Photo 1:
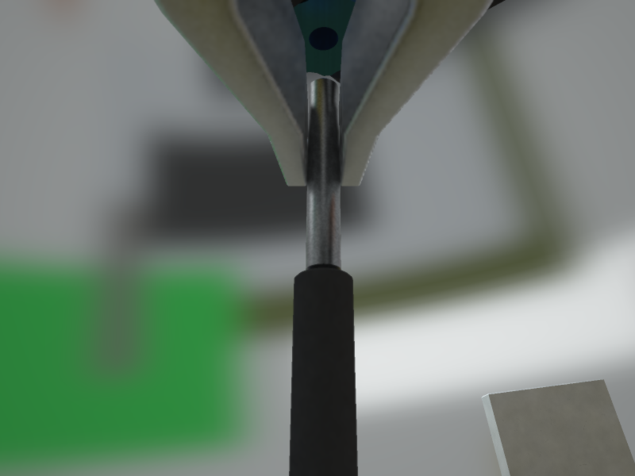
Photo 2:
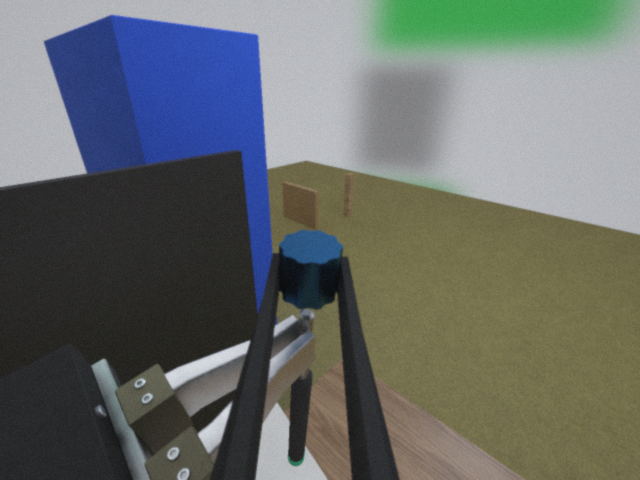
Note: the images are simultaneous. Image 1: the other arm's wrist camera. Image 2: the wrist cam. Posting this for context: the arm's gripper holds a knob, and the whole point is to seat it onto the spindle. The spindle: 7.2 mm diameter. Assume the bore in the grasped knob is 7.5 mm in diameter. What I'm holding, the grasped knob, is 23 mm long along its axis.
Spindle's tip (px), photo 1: (323, 83)
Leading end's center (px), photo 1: (323, 39)
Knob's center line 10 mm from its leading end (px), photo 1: (322, 11)
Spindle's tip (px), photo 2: (306, 312)
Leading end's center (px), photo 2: (308, 289)
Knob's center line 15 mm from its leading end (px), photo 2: (310, 261)
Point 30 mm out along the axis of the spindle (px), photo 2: (310, 261)
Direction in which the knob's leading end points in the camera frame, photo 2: [-0.06, 0.85, 0.52]
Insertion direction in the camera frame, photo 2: [-0.07, 0.83, 0.55]
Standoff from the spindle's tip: 14.5 mm
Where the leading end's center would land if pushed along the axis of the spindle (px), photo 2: (306, 312)
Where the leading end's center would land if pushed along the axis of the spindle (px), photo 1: (323, 83)
